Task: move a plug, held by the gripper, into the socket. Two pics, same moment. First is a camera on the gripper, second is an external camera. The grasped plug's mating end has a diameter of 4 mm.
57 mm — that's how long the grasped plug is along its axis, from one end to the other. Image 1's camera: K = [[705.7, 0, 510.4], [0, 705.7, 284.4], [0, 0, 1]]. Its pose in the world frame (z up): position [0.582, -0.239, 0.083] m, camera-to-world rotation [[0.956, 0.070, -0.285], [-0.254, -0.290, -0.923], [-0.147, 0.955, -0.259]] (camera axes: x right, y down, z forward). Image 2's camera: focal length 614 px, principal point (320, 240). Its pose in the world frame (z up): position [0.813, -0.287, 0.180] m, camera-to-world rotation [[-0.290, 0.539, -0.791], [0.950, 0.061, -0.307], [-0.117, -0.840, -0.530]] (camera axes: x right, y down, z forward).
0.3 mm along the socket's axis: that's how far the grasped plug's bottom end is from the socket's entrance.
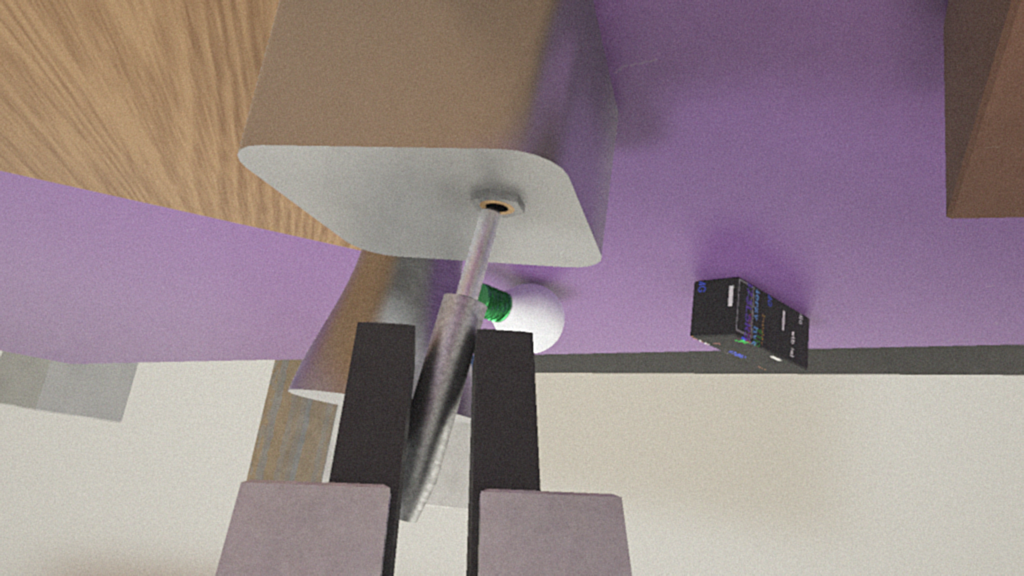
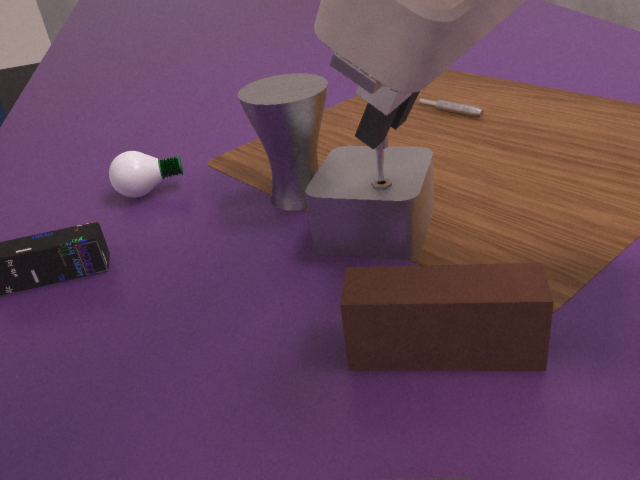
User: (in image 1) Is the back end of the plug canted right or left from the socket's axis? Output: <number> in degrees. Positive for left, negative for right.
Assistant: +7

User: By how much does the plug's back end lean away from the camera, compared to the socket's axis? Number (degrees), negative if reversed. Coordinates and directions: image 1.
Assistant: +1

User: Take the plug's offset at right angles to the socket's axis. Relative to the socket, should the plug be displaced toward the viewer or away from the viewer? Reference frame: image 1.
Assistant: Toward the viewer

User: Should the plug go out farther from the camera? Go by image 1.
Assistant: No

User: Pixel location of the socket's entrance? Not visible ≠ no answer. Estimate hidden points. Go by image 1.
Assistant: (497, 207)

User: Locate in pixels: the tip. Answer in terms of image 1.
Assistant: (492, 210)

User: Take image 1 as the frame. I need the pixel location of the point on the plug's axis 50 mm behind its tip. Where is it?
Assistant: (412, 479)

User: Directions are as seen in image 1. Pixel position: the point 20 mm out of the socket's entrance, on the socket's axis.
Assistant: (479, 311)

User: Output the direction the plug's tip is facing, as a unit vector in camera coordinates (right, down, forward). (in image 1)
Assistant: [0.26, -0.93, 0.25]

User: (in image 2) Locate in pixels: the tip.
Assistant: (380, 180)

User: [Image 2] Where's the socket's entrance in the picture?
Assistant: (381, 182)

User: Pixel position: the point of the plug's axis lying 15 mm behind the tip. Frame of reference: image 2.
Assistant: (379, 152)

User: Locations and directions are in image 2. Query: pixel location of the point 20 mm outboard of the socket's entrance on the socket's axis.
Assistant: (379, 146)

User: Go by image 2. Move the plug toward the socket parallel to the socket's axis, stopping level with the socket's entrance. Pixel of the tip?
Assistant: (380, 181)

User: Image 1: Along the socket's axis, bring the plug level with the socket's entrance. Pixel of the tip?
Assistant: (492, 209)
